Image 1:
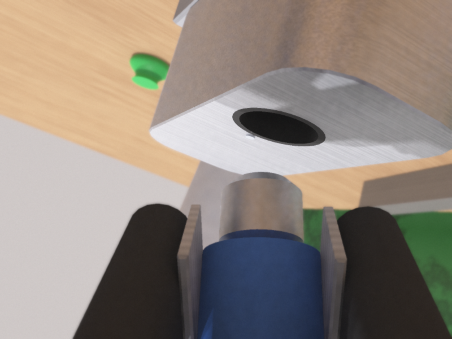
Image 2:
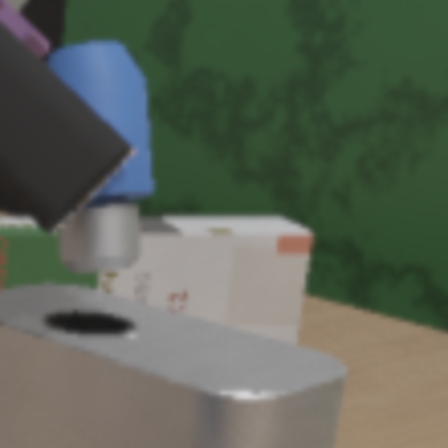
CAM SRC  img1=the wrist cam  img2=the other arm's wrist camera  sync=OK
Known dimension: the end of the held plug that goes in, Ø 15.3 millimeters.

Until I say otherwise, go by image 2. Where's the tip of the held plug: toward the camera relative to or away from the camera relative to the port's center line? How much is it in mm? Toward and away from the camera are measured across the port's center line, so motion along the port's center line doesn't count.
1 mm toward
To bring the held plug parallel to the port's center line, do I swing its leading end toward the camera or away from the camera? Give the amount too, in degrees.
15 deg away
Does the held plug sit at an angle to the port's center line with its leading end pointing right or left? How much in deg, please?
9 deg right
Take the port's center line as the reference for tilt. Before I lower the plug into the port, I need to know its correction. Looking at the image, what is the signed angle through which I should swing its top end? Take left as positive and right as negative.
-9°
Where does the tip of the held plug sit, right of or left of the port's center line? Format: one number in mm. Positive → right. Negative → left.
1
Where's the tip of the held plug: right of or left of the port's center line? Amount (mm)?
1 mm right
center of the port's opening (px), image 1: (278, 128)
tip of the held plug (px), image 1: (261, 183)
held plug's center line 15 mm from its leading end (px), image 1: (260, 260)
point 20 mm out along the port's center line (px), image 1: (252, 228)
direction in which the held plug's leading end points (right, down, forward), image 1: [0.04, -0.90, 0.43]
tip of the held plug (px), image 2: (101, 270)
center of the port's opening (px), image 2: (88, 323)
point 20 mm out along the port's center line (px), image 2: (97, 224)
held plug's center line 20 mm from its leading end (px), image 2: (94, 168)
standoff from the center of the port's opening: 11 mm
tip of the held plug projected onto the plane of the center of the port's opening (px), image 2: (96, 324)
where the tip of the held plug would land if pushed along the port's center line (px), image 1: (275, 130)
